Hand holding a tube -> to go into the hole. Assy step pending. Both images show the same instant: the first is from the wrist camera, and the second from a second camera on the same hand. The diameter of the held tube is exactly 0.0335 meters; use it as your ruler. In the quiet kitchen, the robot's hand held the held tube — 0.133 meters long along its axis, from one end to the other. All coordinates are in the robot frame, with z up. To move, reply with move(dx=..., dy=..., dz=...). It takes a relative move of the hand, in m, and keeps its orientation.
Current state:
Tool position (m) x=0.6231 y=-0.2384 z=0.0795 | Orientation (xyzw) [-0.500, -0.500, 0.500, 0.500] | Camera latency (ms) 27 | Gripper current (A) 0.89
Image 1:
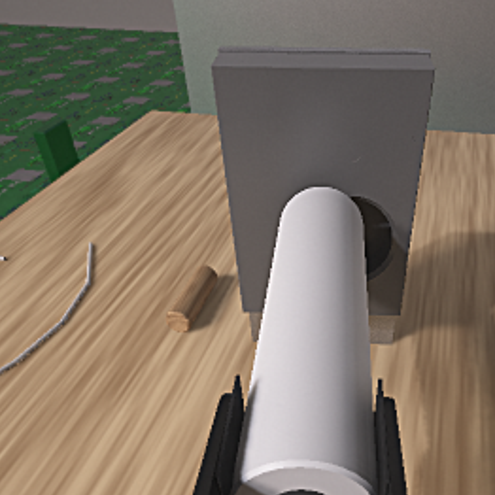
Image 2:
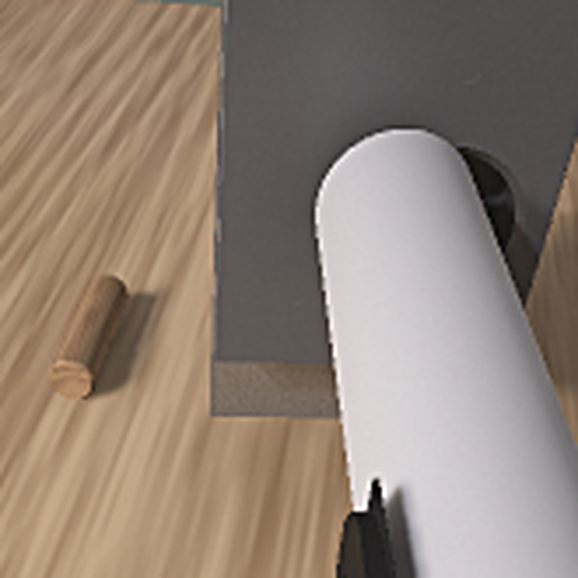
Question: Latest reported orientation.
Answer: [-0.500, -0.500, 0.500, 0.500]

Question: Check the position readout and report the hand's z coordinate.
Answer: 0.0795 m
